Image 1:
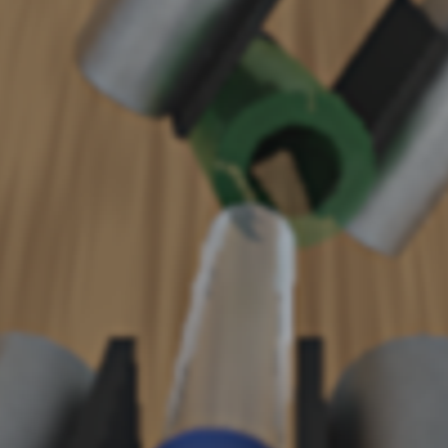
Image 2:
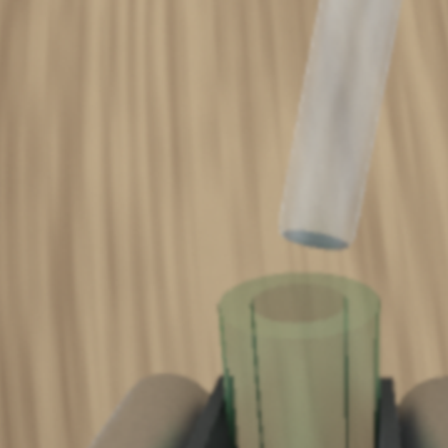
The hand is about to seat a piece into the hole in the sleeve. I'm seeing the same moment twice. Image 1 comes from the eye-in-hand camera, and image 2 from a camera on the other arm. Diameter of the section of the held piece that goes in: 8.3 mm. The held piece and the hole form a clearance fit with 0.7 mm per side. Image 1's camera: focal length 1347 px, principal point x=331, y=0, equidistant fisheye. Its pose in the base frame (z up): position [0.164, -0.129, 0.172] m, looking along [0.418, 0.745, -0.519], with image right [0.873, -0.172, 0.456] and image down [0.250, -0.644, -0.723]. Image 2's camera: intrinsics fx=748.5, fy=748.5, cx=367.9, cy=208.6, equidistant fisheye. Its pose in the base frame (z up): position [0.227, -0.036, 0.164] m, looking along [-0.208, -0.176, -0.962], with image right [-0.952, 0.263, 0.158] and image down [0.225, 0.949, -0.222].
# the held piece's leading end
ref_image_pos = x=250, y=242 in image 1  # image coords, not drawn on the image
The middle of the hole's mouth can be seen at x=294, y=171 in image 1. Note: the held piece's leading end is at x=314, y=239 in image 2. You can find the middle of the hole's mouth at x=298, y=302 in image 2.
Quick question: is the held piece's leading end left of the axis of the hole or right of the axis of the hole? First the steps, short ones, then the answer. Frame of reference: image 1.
Tip at x=250, y=242, hole at x=294, y=171
Gap along the axis ≈ 3.9 mm
Pushed straight in, it lands at x=243, y=229
Its miss has a component of 52.6 px left
Scale that way ≈ 10.03 px/mm
Offset = 52.6 / 10.03 = 5.2 mm
Answer: Left
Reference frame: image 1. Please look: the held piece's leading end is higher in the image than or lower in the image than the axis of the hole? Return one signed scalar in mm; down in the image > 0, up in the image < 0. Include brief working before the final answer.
Tip at x=250, y=242, hole at x=294, y=171
Gap along the axis ≈ 3.9 mm
Pushed straight in, it lands at x=243, y=229
Its miss has a component of 54.6 px down in the image
Scale that way ≈ 9.68 px/mm
Offset = 54.6 / 9.68 = 5.6 mm
Answer: 5.6
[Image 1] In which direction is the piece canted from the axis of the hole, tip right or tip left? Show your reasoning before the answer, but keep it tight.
Tip at x=250, y=242
30 mm back along its center line: x=233, y=371
If it were straight, that would be at x=321, y=371
The difference has a component of 87.0 px left
At about 13.2 px/mm, that's 87.0 / 13.2 = 6.6 mm
Its tail end leans asin(6.6 / 30) = 13° that way, so its tip points right
Answer: Right
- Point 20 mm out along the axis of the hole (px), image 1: x=344, y=236
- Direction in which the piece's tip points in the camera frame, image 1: [-0.01, -0.15, 0.99]
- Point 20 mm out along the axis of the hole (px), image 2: x=293, y=101
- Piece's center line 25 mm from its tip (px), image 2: x=359, y=8
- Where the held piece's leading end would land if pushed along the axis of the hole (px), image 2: x=315, y=273
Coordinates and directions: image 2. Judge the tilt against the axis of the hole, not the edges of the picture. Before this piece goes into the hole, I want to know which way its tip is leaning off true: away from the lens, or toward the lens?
Toward the lens
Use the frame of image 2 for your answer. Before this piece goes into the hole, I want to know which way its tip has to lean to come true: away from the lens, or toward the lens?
Away from the lens
